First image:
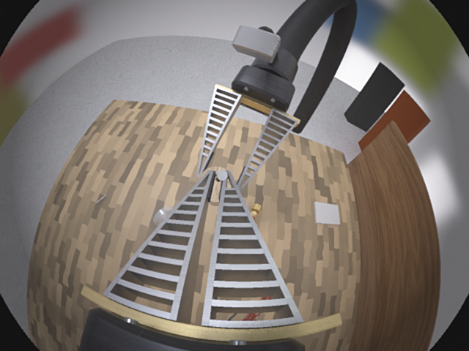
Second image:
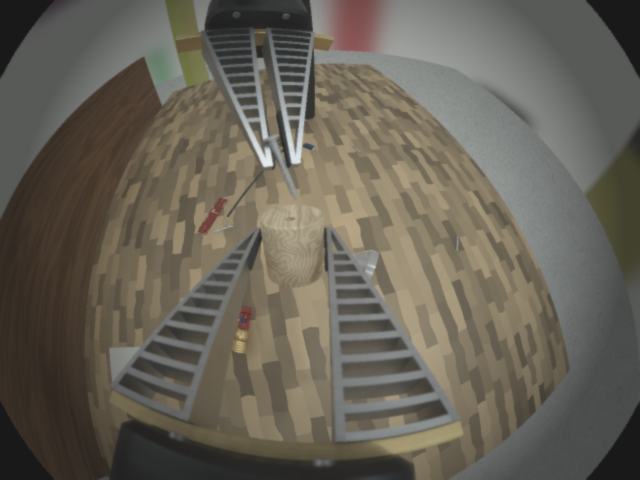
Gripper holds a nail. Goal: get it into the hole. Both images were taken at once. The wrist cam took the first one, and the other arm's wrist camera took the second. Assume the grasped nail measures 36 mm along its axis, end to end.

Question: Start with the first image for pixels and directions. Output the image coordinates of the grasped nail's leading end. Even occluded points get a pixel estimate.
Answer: [213, 175]
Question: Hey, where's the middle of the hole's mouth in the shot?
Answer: [218, 179]
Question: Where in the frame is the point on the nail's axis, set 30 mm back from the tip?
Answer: [220, 175]
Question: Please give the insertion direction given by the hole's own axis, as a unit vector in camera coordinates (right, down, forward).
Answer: [0.03, -0.01, 1.00]
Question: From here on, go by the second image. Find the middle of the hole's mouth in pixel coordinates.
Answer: [290, 218]
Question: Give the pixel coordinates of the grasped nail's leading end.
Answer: [296, 200]
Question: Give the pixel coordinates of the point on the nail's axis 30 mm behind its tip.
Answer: [275, 147]
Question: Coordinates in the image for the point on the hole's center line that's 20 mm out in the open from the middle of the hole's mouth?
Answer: [288, 183]
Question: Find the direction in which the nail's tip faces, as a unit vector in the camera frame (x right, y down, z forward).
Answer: [0.30, 0.77, 0.56]
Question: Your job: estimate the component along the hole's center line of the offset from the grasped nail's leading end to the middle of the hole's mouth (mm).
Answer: 11 mm
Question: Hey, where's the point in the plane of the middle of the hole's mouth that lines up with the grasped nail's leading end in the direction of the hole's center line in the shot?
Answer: [297, 220]
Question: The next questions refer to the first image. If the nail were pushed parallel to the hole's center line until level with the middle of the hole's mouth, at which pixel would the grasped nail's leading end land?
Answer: [215, 174]
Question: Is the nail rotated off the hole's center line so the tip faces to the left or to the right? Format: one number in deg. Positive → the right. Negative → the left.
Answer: -19
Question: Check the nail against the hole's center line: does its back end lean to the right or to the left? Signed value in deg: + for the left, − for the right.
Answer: -19
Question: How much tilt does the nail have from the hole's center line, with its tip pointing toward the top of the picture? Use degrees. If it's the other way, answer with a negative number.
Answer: 0
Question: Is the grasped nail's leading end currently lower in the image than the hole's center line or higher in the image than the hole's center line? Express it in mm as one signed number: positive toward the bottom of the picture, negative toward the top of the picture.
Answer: -4
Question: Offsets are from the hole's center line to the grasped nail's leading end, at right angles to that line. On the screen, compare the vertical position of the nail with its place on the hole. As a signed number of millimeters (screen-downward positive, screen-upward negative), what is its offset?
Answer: -4 mm
